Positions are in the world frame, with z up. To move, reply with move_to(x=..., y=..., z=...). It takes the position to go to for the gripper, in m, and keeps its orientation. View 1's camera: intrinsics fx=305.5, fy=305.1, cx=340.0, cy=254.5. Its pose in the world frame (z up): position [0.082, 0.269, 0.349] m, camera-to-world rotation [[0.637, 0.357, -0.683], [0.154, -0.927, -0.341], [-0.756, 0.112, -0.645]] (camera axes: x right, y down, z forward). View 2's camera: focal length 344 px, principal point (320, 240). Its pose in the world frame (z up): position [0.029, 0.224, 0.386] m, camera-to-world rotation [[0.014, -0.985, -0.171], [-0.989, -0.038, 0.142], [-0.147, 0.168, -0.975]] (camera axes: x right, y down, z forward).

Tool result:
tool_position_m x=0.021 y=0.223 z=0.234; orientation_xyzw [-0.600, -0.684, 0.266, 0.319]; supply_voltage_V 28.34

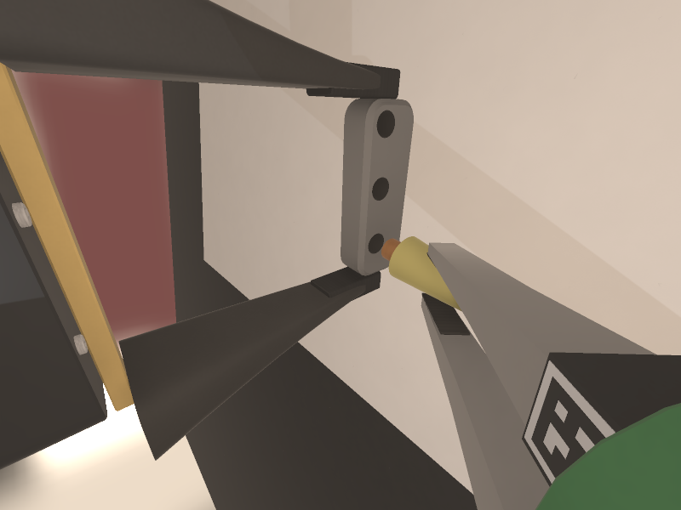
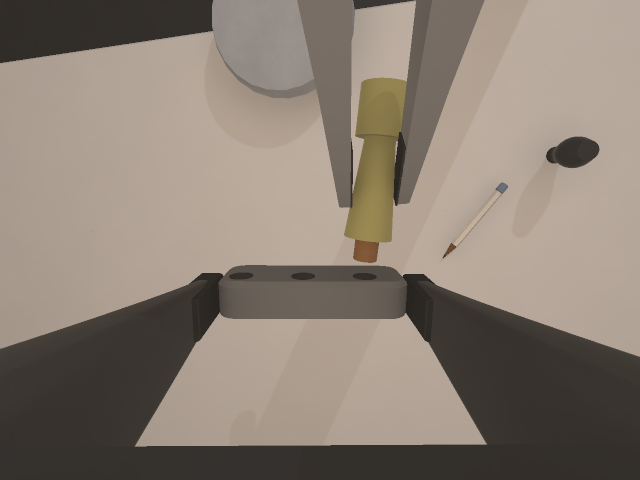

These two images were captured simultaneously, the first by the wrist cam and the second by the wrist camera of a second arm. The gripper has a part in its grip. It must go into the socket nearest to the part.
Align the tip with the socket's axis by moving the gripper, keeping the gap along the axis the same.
move_to(x=0.021, y=0.223, z=0.235)
